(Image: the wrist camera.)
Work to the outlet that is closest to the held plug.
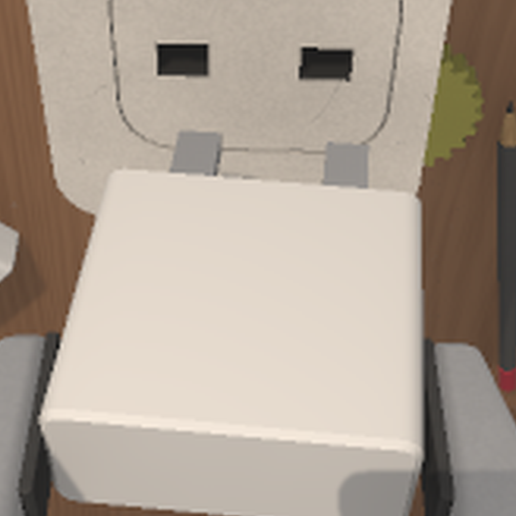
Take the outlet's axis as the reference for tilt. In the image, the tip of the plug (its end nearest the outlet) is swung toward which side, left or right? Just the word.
right
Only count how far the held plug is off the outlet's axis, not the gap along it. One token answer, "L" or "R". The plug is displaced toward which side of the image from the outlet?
R
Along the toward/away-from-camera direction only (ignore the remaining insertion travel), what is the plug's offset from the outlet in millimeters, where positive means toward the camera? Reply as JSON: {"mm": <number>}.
{"mm": -6}
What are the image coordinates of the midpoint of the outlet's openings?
[254, 62]
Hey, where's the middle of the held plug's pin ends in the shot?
[273, 145]
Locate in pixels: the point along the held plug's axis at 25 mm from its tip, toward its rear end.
[257, 264]
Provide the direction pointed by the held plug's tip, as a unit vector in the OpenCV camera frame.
[0.09, -0.75, 0.65]
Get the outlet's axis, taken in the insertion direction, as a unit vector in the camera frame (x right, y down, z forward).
[0.01, -0.74, 0.67]
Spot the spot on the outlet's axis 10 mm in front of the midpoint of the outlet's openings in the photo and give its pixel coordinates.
[253, 101]
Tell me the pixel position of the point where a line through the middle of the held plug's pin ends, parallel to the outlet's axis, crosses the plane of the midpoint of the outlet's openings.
[274, 94]
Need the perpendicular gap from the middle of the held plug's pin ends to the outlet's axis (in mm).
7
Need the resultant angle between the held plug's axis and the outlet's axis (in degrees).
5
